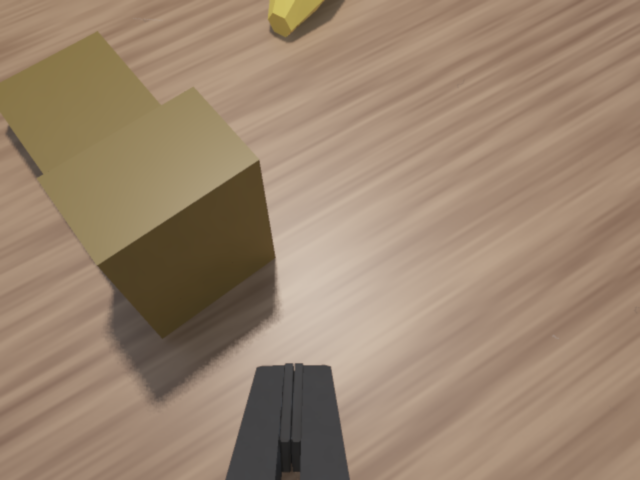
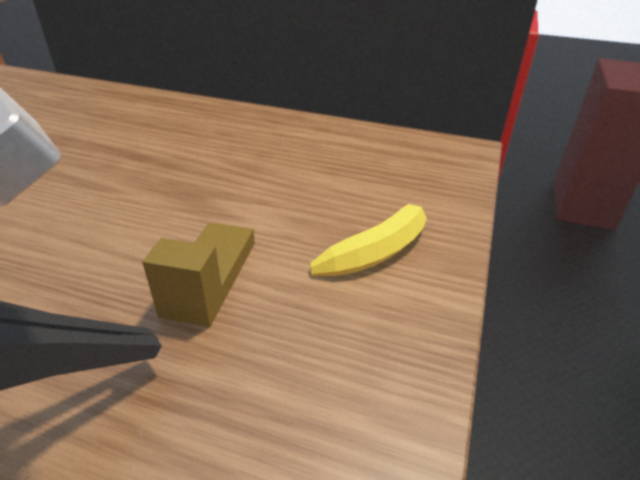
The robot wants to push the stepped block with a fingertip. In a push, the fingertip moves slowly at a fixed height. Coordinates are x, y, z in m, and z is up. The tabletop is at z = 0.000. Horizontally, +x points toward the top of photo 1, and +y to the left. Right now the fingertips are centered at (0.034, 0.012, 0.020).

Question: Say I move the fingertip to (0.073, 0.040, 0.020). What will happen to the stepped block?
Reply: It slides along with almost no turn.
